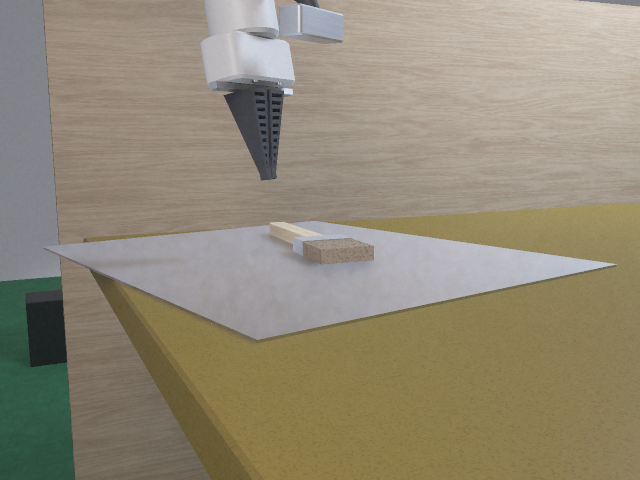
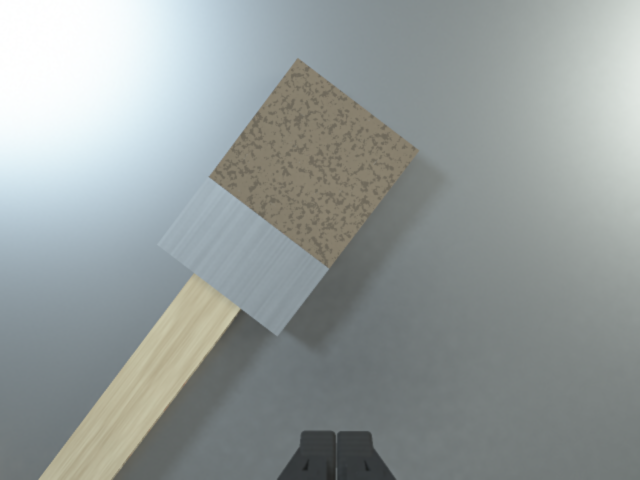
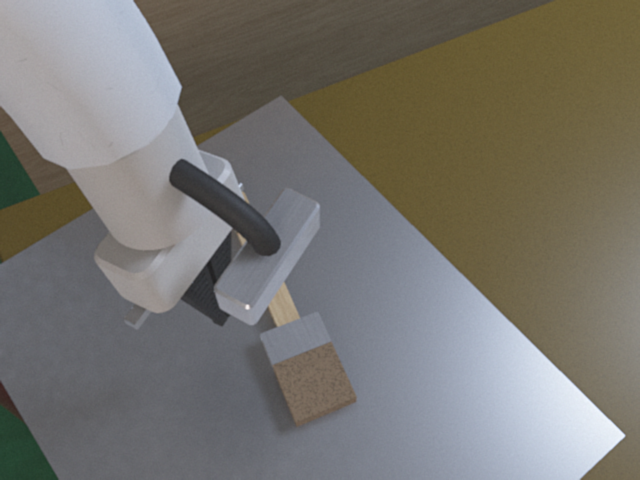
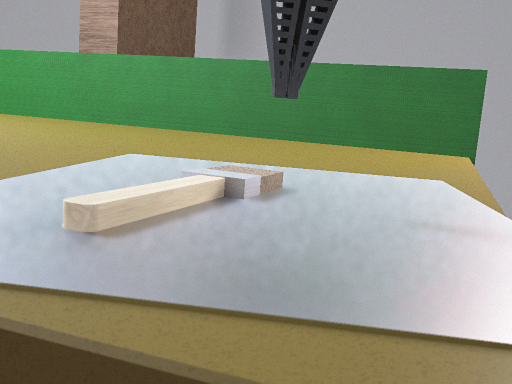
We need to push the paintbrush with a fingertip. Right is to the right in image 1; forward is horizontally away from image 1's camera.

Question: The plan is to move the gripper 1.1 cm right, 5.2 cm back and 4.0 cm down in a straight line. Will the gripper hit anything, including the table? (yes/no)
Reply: no
